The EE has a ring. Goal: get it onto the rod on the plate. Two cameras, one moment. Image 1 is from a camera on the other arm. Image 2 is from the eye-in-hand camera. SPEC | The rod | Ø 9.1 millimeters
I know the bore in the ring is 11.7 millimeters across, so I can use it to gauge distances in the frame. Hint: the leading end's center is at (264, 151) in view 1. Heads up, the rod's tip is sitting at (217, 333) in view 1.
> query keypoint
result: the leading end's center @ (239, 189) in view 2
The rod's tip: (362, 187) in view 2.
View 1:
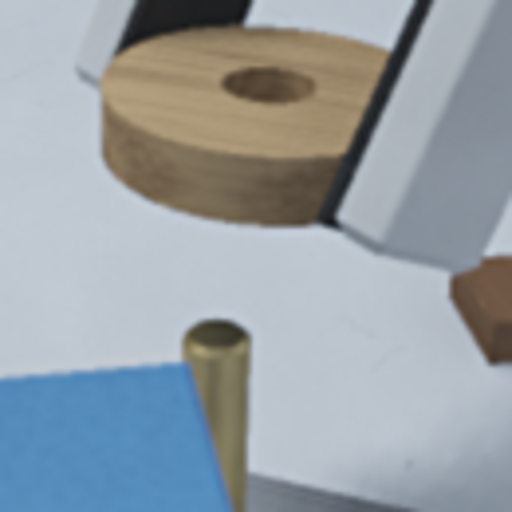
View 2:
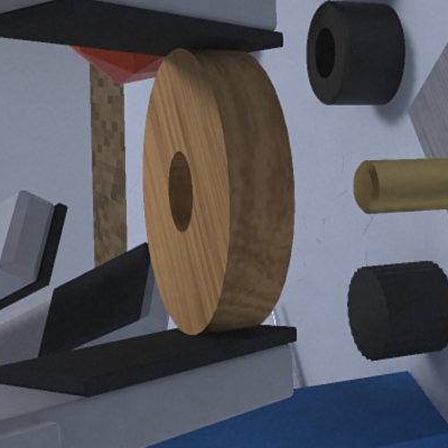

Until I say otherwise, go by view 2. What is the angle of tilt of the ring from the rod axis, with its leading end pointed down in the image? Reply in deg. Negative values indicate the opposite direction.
0

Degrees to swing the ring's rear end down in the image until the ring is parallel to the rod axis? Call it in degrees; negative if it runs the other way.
0

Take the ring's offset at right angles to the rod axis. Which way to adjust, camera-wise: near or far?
Far.

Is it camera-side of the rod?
Yes.

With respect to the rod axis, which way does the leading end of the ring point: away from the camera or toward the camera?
Away

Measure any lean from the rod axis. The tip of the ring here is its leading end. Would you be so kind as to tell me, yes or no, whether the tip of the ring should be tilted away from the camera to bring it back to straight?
No
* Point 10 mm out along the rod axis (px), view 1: (218, 267)
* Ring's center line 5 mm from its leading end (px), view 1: (266, 114)
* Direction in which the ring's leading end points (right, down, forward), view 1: [0.00, 0.86, 0.50]
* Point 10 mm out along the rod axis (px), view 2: (307, 190)
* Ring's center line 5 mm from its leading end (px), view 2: (206, 190)
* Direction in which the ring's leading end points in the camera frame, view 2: [0.86, -0.04, 0.51]
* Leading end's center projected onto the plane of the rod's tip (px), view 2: (382, 182)
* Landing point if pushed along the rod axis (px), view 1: (258, 313)

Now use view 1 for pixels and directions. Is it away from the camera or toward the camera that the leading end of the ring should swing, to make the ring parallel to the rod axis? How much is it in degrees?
Away, 1°

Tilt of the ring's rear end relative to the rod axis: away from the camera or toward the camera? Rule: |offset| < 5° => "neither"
neither

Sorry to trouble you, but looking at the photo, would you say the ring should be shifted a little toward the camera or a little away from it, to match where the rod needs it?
toward

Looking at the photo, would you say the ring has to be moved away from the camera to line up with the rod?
No
